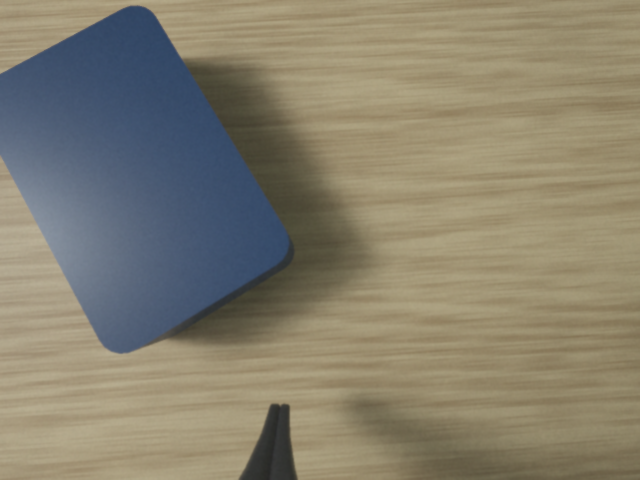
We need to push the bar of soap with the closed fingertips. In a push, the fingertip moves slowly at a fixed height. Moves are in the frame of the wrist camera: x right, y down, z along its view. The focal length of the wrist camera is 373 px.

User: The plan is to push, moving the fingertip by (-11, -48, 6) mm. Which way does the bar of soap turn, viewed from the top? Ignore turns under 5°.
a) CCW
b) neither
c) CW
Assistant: a
